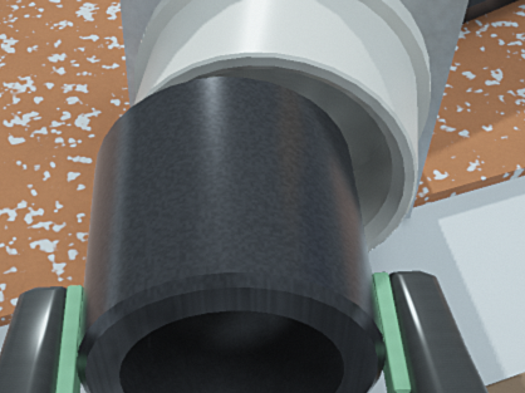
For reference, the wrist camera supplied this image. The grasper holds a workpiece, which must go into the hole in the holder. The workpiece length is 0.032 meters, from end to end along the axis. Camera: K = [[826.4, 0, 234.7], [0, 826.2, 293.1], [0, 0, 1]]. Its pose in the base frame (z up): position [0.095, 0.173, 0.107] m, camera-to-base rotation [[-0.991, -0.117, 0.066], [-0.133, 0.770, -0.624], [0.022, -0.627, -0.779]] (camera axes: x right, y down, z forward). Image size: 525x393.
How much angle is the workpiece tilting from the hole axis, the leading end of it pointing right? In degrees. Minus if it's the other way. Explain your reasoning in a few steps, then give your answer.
Leading end at (224, 182)
30 mm back along its center line: (231, 367)
If it were straight, that would be at (186, 363)
The difference has a component of 45.0 px right
At about 8.81 px/mm, that's 45.0 / 8.81 = 5.1 mm
Its rear end leans asin(5.1 / 30) = 10° that way, so its leading end points left
So: -10
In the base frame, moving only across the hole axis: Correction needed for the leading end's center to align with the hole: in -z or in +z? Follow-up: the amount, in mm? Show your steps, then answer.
Move right ≈ 5.8 mm, along [-1.00, 0.00, -0.10]
Move away from the camera ≈ 3.3 mm, along [0.10, 0.00, -1.00]
z: 5.8 × -0.1 + 3.3 × -1.0 = -3.9 mm
So: -z, 3.9 mm
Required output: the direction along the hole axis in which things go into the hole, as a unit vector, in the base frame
[0.00, -1.00, 0.00]
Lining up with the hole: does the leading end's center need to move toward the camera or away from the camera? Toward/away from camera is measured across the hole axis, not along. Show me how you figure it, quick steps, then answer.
Leading end at (224, 182), hole at (266, 180)
Gap along the axis ≈ 5.4 mm
Pushed straight in, it lands at (229, 155)
Its miss has a component of 17.1 px toward the camera
Scale that way ≈ 5.24 px/mm
Offset = 17.1 / 5.24 = 3.3 mm
So: away
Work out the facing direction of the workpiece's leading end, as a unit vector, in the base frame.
[0.17, -0.99, 0.01]
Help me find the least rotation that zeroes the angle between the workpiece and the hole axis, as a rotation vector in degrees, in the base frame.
[0, 0, -10]
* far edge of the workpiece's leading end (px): (211, 264)
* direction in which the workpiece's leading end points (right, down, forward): [-0.04, -0.78, 0.62]
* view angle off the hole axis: 43 deg
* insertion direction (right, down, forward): [0.13, -0.77, 0.62]
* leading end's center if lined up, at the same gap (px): (262, 206)
